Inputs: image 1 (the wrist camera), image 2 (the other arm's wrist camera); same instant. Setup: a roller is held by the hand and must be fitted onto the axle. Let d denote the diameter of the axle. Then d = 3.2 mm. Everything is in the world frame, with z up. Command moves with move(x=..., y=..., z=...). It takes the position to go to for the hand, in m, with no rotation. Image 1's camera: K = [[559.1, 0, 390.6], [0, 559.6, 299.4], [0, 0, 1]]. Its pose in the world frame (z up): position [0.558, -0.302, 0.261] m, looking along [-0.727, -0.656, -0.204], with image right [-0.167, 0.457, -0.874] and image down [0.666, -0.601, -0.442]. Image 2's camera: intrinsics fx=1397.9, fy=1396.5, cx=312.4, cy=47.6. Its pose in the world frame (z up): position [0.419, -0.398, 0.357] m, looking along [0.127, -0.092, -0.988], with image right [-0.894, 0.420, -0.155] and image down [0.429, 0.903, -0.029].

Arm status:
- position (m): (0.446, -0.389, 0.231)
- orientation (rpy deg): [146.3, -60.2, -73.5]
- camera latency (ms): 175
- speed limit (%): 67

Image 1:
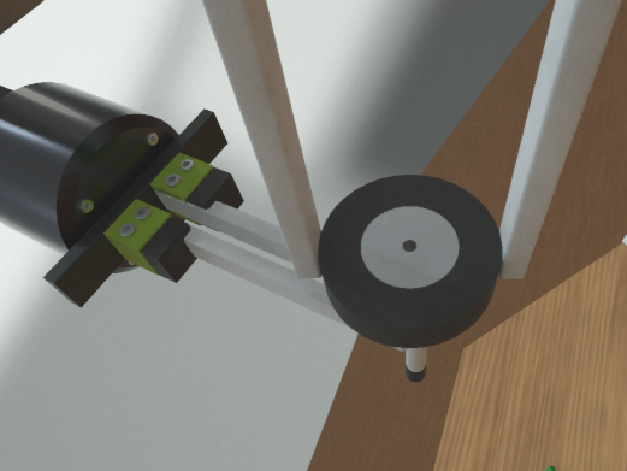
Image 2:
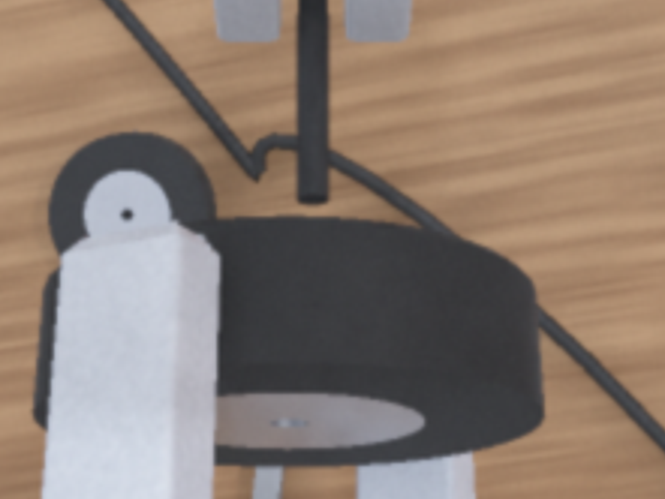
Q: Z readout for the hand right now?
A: 0.231 m

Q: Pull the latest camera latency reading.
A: 175 ms
